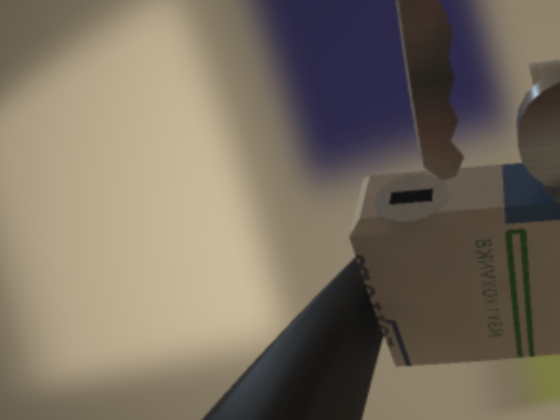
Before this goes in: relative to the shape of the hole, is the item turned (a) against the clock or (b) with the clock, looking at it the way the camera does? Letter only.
a

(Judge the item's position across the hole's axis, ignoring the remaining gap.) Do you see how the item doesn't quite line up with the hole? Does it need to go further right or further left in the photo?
It needs to go further left.

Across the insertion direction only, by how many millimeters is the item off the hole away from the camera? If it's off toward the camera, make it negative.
-7.8 mm

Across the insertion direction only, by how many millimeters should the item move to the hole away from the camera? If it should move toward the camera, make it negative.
+7.8 mm
